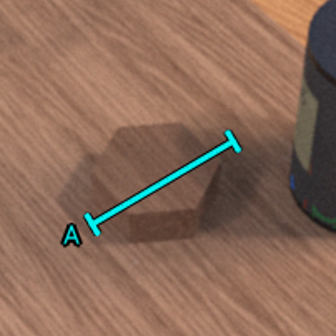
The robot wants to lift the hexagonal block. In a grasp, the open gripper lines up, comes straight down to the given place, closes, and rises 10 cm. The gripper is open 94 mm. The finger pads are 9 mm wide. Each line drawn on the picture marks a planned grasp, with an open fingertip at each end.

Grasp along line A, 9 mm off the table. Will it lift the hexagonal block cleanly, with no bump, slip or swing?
Yes
